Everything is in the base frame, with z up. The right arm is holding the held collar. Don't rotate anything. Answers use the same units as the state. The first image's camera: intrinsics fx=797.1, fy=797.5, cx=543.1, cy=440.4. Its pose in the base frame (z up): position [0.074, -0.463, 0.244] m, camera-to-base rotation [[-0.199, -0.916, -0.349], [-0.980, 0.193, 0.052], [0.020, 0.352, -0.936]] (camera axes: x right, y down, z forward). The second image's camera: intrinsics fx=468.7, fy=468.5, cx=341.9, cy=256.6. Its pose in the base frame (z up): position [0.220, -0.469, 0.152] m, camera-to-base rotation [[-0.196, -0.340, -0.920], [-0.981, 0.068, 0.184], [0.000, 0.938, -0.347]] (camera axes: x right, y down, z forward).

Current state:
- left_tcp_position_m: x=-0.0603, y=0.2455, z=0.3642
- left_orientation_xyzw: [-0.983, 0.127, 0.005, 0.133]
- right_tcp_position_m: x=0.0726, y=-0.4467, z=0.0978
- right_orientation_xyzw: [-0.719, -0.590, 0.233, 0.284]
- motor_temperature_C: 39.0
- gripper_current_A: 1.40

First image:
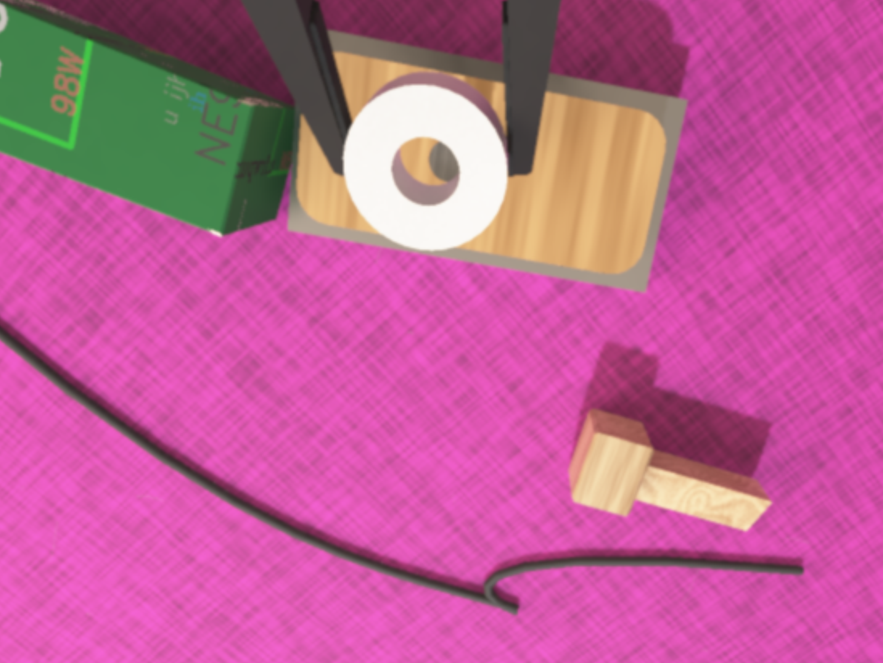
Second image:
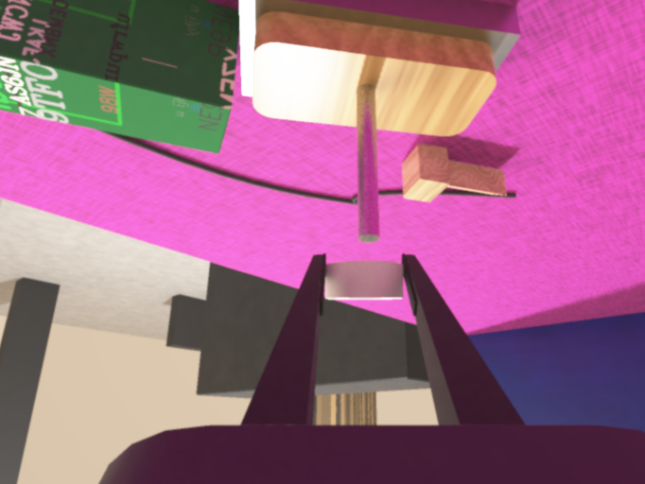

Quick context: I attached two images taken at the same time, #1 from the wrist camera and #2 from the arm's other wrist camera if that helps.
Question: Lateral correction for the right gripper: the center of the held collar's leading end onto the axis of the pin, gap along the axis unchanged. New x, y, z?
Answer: x=0.0707, y=-0.4482, z=0.0978
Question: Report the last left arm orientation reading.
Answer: [-0.983, 0.127, 0.005, 0.133]
